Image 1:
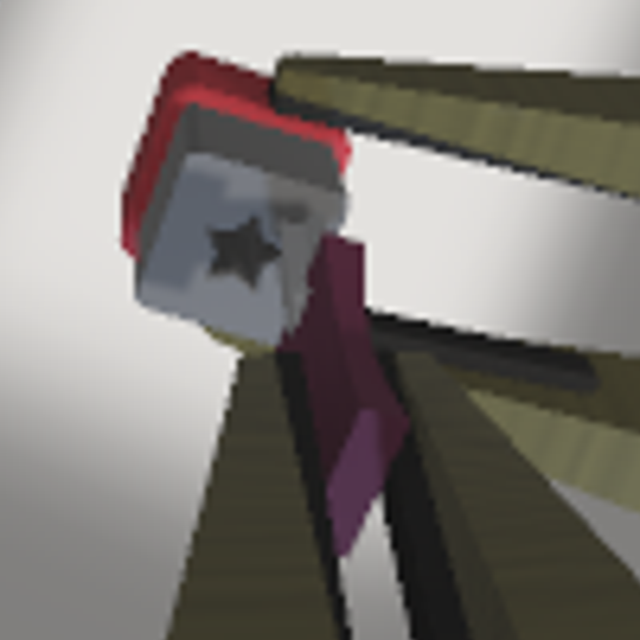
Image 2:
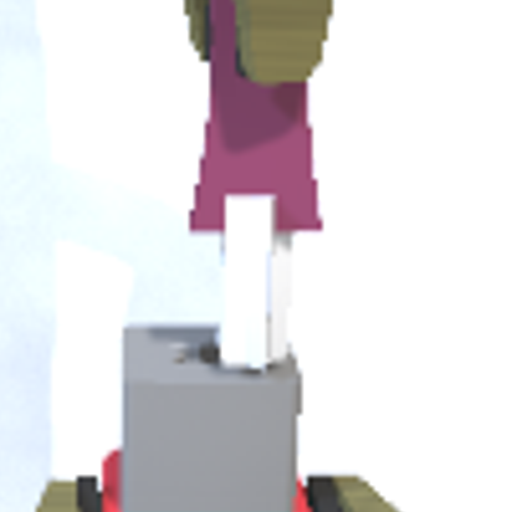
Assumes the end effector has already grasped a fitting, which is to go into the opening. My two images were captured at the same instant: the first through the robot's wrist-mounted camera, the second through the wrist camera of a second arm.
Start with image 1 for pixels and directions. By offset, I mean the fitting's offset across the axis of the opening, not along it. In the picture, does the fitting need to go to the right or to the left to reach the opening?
It needs to go to the left.
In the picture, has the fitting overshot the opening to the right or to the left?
It has overshot to the right.
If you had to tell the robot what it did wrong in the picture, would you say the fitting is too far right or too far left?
I'd say it's too far right.
